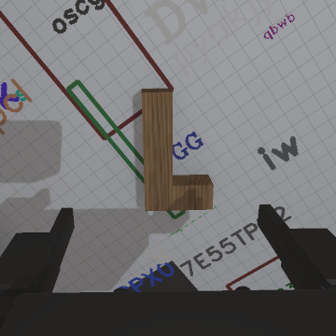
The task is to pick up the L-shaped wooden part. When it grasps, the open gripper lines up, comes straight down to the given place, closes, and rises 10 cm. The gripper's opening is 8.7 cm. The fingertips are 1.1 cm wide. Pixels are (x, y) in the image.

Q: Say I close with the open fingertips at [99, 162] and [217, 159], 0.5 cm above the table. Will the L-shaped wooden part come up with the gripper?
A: Yes
